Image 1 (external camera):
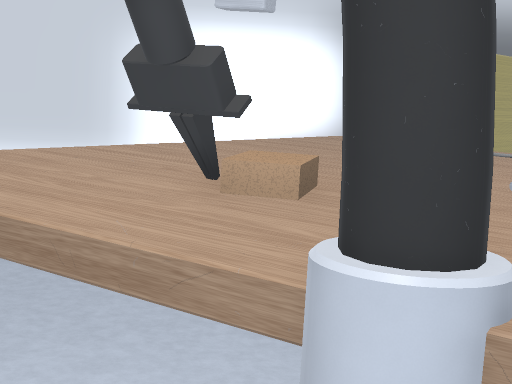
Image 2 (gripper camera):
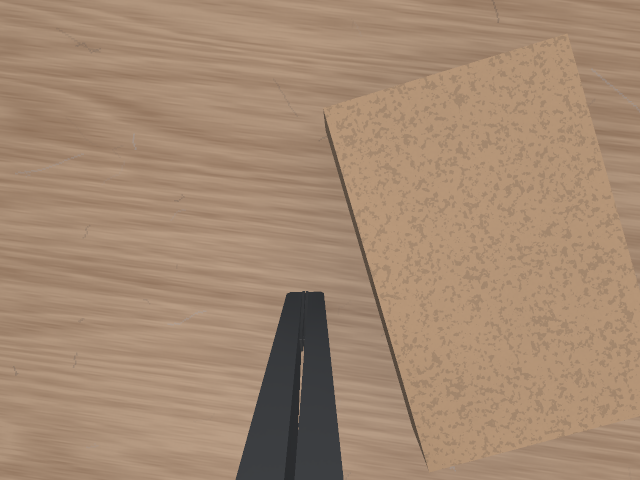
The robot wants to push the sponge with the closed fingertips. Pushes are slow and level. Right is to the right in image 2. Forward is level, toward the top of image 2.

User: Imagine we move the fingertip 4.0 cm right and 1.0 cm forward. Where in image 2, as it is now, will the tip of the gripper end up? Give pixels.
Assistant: [437, 265]

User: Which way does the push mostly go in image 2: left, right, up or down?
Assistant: right

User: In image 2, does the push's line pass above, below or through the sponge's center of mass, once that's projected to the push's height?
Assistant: Through it

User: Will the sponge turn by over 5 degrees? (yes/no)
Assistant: no

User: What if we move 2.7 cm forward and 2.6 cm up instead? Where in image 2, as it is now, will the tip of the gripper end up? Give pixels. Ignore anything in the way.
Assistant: [298, 206]

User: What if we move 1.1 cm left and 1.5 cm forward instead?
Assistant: [271, 246]
